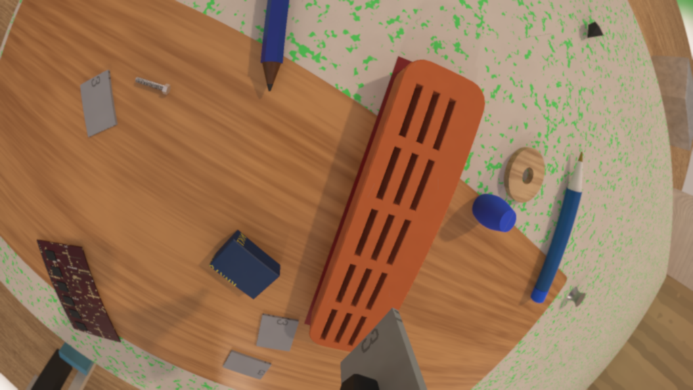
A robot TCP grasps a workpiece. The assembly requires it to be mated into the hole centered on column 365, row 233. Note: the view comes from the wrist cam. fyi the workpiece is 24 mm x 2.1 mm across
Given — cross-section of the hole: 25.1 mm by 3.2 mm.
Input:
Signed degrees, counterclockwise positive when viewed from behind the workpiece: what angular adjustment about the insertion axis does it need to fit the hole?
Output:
+16
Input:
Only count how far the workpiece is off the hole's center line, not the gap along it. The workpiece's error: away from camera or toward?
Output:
Away from the camera.
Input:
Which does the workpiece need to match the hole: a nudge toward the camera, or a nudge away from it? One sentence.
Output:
It needs a nudge toward the camera.
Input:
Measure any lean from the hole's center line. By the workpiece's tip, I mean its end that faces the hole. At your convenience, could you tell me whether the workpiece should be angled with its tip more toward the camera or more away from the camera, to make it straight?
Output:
Toward
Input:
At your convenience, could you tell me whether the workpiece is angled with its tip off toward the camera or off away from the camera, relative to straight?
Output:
Away
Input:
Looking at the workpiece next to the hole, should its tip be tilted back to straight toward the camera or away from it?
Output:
Its tip should be tilted back toward the camera.
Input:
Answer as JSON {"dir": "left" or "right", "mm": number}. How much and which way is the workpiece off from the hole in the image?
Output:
{"dir": "left", "mm": 5.5}
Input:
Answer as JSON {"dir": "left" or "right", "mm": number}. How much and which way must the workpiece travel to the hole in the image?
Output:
{"dir": "right", "mm": 5.5}
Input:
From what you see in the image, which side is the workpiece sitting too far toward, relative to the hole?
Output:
The left
